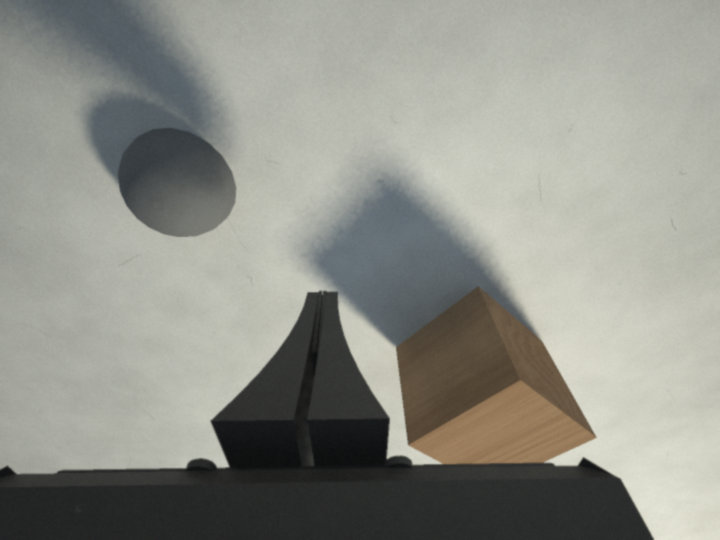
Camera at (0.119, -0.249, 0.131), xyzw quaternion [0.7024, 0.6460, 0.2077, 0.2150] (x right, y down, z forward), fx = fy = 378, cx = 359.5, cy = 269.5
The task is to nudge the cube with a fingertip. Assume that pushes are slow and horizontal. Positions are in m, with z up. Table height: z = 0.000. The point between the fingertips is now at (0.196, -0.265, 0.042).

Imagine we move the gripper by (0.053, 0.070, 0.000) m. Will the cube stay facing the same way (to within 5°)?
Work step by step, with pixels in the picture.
The push goes from (324, 312) to (522, 403).
In the picture, it goes mostly right.
The center of mass is at (483, 386). Projected to the push's height, it's at (494, 420).
The push's line passes above the center of mass.
Pushing right, above the center of mass, turns it clockwise.
Answer: No

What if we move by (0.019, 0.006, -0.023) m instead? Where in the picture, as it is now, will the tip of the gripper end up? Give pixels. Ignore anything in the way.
(350, 309)

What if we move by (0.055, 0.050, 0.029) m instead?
(493, 486)

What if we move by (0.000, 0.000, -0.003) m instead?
(325, 305)

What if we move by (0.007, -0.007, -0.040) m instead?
(315, 261)

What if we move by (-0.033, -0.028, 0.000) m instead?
(204, 224)

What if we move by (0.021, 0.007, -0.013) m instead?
(352, 329)
